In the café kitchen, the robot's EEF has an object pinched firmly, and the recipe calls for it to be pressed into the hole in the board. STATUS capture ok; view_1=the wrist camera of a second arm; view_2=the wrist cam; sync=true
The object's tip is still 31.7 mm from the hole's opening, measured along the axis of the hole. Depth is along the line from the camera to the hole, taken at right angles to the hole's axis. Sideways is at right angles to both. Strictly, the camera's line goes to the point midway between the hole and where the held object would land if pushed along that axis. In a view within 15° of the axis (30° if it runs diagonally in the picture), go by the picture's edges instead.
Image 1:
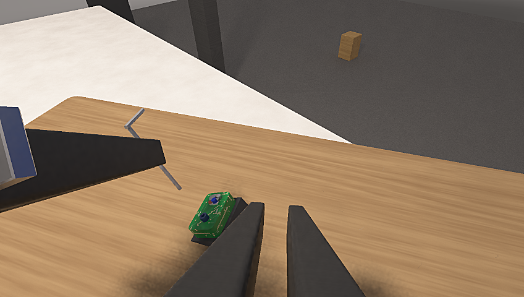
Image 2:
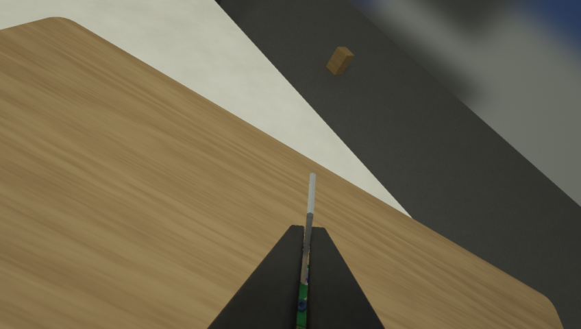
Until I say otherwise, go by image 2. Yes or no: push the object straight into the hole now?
No. Twist the object 11° clockwise, as seen from its rear end. Then guide it straight in.
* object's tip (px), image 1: [180, 189]
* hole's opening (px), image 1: [202, 215]
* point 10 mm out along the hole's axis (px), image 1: [196, 207]
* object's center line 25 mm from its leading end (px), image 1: [160, 165]
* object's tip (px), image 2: [302, 280]
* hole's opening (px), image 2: [301, 304]
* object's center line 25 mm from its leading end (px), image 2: [305, 257]
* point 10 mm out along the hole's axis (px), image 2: [302, 297]
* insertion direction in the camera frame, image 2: [0.00, 0.74, 0.68]
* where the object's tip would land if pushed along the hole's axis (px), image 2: [301, 303]
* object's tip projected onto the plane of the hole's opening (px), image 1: [202, 215]
